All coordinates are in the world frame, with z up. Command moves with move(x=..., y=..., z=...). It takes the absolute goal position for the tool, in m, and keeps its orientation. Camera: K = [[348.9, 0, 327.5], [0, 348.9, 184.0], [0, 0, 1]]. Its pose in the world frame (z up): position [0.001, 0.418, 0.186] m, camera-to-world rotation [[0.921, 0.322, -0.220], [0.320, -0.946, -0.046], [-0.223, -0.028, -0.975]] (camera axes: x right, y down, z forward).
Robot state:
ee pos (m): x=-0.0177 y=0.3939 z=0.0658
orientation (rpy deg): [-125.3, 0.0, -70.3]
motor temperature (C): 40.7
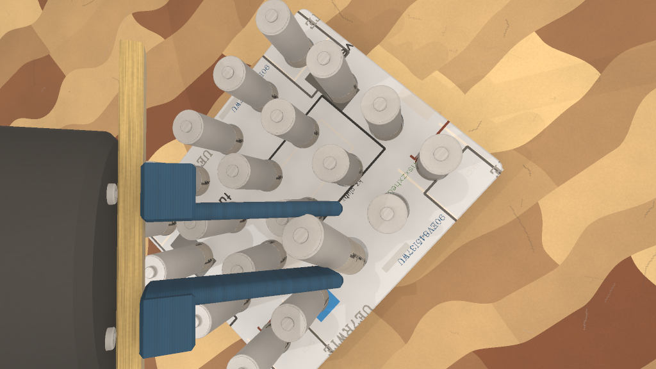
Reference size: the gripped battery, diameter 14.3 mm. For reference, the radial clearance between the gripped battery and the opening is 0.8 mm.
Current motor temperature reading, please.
40.7 C
